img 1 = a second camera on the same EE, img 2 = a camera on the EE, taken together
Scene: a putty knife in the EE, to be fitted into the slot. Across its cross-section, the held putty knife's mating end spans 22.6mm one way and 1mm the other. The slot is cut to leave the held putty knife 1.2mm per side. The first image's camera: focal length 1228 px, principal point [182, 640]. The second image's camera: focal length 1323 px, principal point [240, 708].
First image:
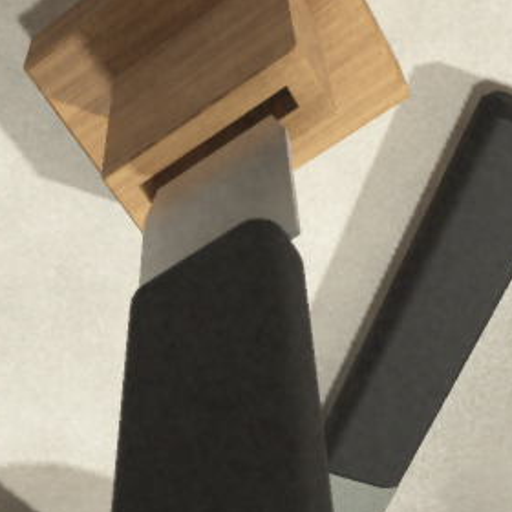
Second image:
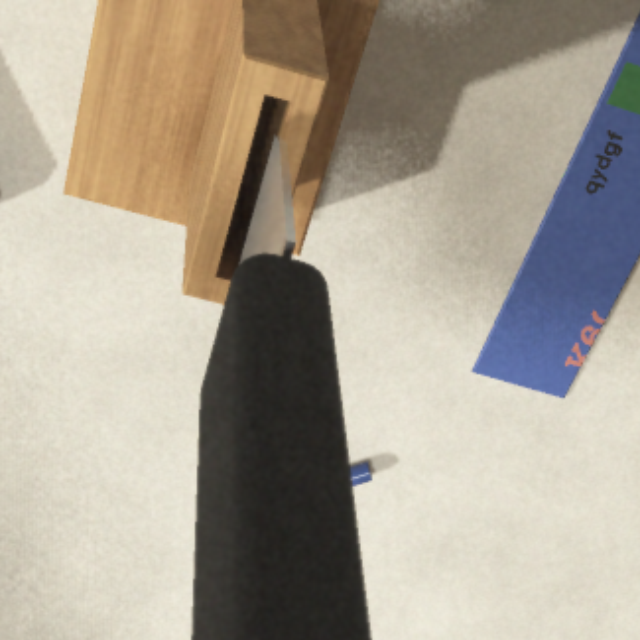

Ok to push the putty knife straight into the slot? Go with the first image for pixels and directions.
Yes. It's lined up and straight, so slide it straight in.
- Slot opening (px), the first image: [216, 147]
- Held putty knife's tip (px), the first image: [214, 154]
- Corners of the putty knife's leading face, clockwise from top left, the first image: [159, 188], [269, 115], [271, 118], [161, 191]
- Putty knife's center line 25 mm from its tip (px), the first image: [215, 235]
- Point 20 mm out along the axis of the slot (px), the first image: [219, 207]
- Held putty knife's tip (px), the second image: [257, 206]
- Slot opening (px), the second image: [251, 193]
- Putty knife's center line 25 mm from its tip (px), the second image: [260, 290]
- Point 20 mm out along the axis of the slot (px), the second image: [252, 258]
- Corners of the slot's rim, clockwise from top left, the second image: [264, 94], [290, 101], [239, 283], [215, 277]
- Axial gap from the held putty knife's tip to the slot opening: 4.0 mm
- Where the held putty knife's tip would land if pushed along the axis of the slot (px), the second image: [256, 194]
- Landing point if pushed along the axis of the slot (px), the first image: [214, 142]
